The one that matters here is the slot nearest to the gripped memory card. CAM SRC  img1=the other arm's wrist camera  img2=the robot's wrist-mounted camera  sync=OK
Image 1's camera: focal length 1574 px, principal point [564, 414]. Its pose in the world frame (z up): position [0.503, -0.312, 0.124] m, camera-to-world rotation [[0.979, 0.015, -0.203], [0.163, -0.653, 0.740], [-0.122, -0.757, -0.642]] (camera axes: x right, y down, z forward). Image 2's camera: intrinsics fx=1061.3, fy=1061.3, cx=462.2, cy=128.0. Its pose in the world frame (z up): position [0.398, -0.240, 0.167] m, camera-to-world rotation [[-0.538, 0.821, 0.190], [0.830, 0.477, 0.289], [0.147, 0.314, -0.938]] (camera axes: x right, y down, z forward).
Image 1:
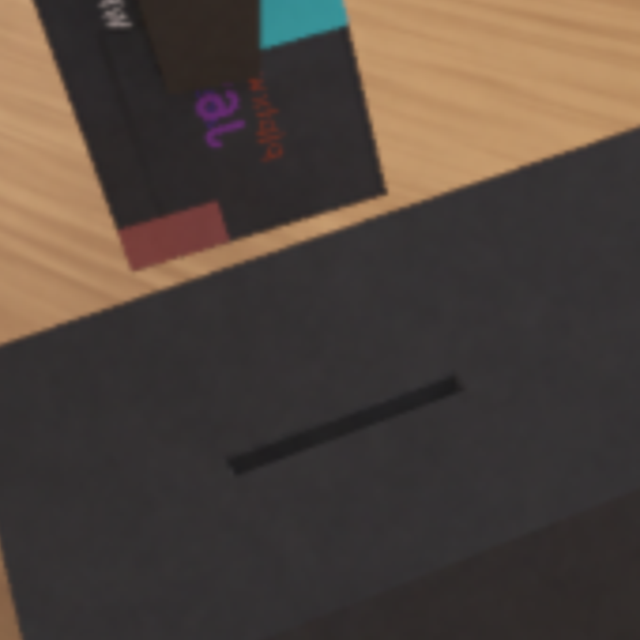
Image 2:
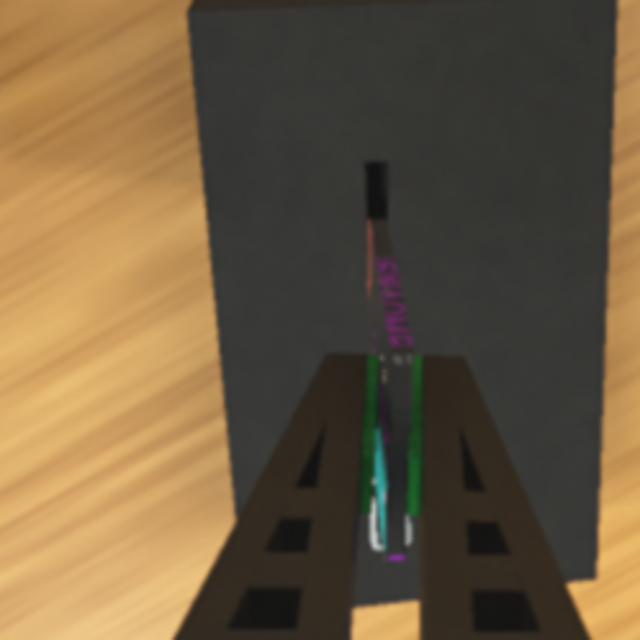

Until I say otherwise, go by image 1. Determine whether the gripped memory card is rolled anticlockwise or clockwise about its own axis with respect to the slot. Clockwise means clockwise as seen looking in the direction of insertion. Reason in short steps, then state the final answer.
Across its leading end, its midline runs from [130, 268] to [385, 190]
Matched to the slot, that would run from [131, 271] to [383, 187]
So it's rolled about 3° clockwise
Answer: clockwise
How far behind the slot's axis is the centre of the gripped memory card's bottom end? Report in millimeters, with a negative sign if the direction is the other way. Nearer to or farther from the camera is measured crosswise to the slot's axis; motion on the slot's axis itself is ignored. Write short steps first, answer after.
Image 1: leading end at [259, 228], slot at [346, 422]
Image 2: leading end at [375, 307], slot at [378, 241]
Let g be the gap along the axis, d the offset away from image 1's camera, and s the offset to the right in image 1
s ≈ -2.8 mm
In image 1 it looks 19.1 mm out along the axis: 0.78 g + 0.62 d + 0.01 s = 19.1
In image 2 it looks -1.8 mm across the axis (right is positive): 0.97 d - 0.25 s = -1.8
Solving: g = 26.6 mm, d = -2.6 mm
Answer: -2.6
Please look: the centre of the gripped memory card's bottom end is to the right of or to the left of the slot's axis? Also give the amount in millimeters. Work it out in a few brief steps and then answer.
Leading end at [259, 228], slot at [346, 422]
Gap along the axis ≈ 26.5 mm
Pushed straight in, it lands at [323, 445]
Its miss has a component of 27.6 px to the left
Scale that way ≈ 9.86 px/mm
Offset = 27.6 / 9.86 = 2.8 mm
Answer: left, 2.8 mm
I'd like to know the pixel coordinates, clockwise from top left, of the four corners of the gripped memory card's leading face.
[128, 262], [382, 185], [388, 195], [132, 273]
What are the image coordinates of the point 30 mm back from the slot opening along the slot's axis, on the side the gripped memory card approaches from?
[276, 173]
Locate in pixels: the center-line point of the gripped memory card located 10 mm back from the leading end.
[231, 132]
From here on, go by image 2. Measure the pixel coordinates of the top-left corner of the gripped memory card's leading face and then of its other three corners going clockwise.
[369, 218], [386, 218], [382, 390], [365, 391]
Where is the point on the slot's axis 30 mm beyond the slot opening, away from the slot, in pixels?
[396, 341]
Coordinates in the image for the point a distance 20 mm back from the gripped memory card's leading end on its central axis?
[389, 395]
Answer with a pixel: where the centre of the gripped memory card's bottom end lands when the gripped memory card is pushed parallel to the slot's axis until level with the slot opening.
[363, 223]
